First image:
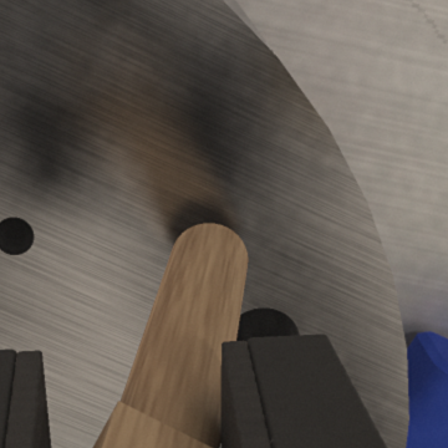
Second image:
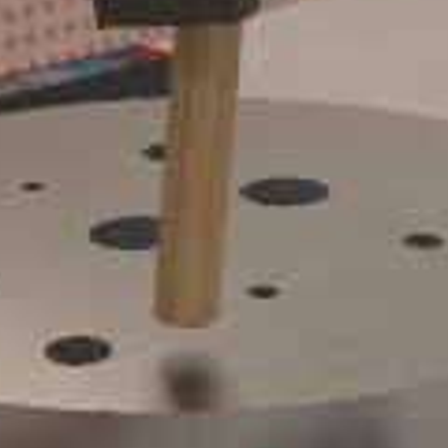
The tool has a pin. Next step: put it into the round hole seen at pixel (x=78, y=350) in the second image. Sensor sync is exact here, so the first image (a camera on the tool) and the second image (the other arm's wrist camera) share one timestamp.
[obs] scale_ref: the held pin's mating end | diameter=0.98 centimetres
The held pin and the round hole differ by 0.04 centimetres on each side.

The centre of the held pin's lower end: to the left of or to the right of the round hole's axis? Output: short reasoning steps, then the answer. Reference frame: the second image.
Tip at [185, 320], round hole at [78, 350]
Gap along the axis ≈ 4.7 mm
Pushed straight in, it lands at [185, 348]
Its miss has a component of 107.1 px right
Scale that way ≈ 6.51 px/mm
Offset = 107.1 / 6.51 = 16.5 mm
Final answer: Right
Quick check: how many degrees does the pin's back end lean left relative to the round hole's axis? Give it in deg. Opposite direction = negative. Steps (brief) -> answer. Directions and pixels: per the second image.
Tip at [185, 320]
30 mm back along its center line: [200, 124]
If it were straight, that would be at [182, 130]
The difference has a component of 19.5 px right
At about 6.98 px/mm, that's 19.5 / 6.98 = 2.8 mm
Its back end leans asin(2.8 / 30) = 5° that way, so its tip points left
Final answer: -5
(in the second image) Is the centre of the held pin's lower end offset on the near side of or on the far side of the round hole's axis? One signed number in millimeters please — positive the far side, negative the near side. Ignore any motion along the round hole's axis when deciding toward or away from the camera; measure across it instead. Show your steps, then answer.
The second image: tip at [185, 320], round hole at [78, 350]
The first image: tip at [209, 257], round hole at [261, 343]
Let g be the gap along the axis, d the offset away from the second image's camera, and s the offset to the right in the second image
s ≈ 16.5 mm
In the second image it looks 3.8 mm out along the axis: 0.9 g + 0.43 d - 0.02 s = 3.8
In the first image it looks -3.1 mm across the axis (right is positive): -0.98 d - 0.21 s = -3.1
Solving: g = 4.8 mm, d = -0.4 mm
Final answer: -0.4
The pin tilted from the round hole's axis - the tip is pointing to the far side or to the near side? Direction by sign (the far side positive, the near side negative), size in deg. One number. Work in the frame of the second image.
-8
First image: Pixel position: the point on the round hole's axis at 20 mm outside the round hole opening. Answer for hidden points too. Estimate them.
[282, 413]
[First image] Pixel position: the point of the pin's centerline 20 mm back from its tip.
[194, 318]
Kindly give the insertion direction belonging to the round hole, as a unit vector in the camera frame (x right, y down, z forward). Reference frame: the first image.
[0.02, -0.45, 0.89]
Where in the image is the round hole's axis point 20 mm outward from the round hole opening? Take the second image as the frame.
[72, 229]
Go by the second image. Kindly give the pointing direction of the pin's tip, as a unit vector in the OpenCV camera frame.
[-0.04, 0.96, 0.27]
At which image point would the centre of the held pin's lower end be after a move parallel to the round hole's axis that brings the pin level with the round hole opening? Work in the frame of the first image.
[206, 244]
